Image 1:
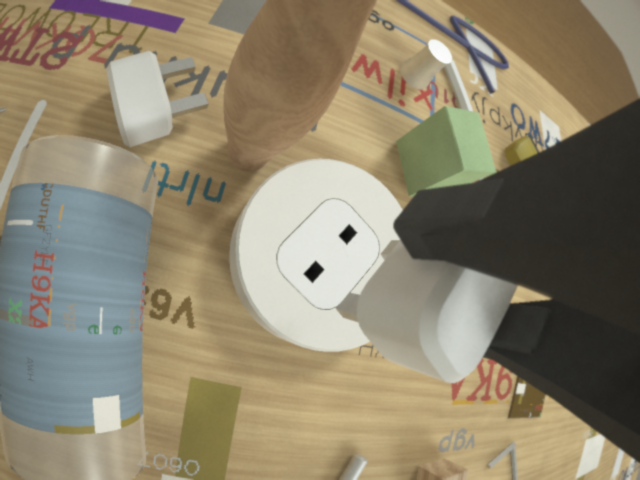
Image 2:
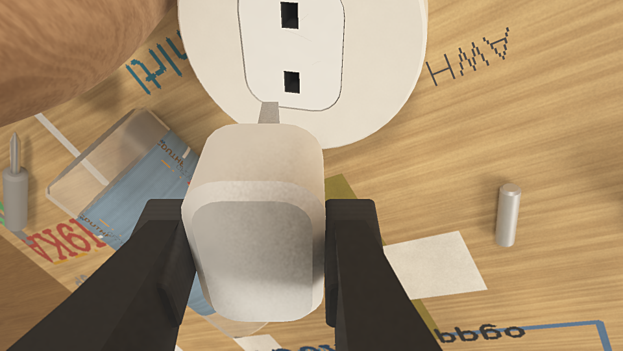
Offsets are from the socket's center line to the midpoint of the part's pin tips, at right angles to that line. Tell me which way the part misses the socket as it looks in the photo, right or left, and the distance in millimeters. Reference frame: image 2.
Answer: Right, 5.5 millimeters
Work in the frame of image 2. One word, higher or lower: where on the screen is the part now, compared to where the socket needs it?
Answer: lower
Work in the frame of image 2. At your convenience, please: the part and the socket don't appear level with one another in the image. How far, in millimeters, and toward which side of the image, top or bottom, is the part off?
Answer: Toward the bottom, 12.3 mm
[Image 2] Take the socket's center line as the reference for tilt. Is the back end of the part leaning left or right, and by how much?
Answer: Right, 14°
